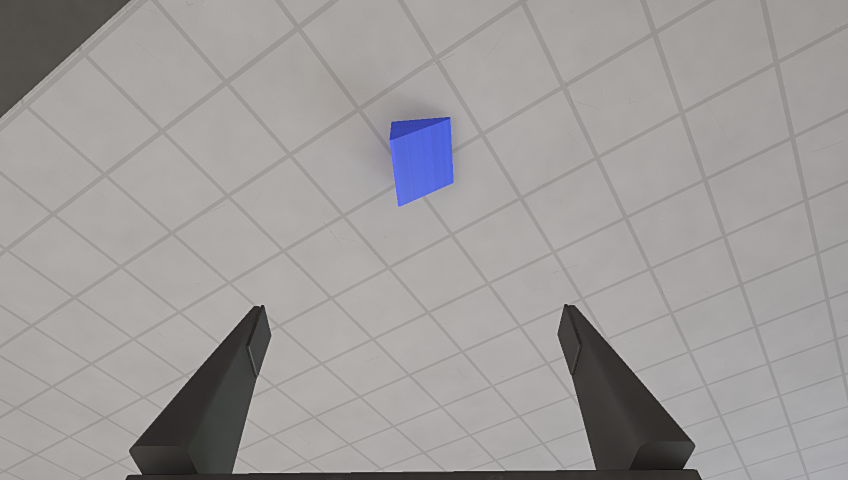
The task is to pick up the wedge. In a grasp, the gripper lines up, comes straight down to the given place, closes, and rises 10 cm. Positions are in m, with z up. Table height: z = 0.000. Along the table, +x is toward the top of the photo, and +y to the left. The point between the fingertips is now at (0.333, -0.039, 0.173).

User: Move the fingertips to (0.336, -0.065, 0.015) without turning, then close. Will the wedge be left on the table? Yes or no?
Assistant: Yes

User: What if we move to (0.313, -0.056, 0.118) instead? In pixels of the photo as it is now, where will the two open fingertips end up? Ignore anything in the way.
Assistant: (347, 263) and (561, 263)

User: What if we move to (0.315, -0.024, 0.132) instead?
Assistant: (263, 282) and (491, 282)
